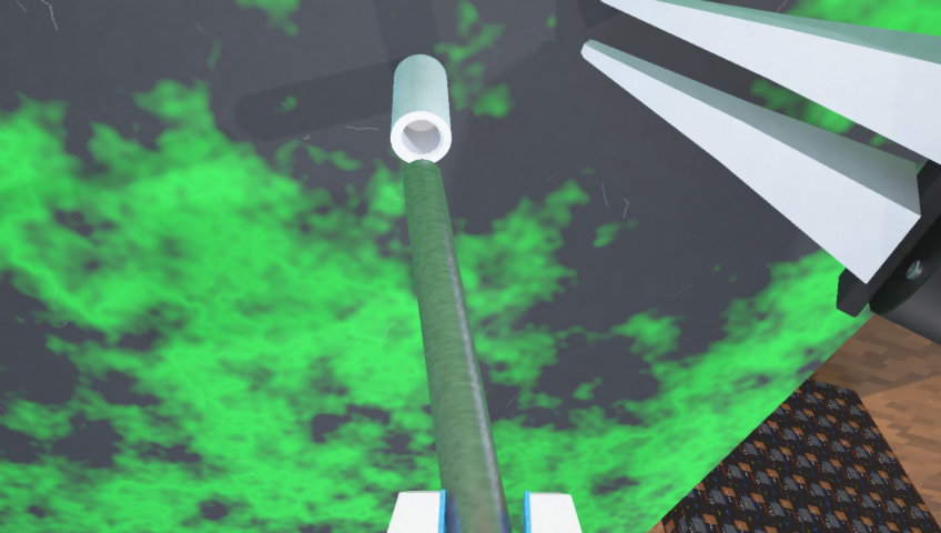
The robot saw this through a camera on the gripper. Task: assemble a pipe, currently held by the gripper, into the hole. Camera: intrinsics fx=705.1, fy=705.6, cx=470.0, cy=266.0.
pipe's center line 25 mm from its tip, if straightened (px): (421, 235)
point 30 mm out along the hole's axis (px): (421, 204)
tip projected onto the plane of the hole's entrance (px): (421, 154)
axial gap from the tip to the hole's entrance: 10 mm
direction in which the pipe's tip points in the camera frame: [-0.14, -0.66, 0.73]

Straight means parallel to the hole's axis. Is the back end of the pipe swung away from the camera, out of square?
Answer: Yes
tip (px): (421, 175)
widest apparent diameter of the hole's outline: 39 px
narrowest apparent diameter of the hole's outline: 34 px
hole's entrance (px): (421, 138)

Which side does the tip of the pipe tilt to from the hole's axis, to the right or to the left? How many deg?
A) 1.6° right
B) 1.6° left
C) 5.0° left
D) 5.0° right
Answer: C

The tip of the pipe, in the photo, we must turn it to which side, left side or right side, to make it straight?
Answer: right
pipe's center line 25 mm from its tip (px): (431, 238)

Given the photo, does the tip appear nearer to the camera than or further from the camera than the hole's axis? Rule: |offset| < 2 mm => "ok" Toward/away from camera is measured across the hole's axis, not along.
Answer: further
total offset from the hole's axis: 5 mm
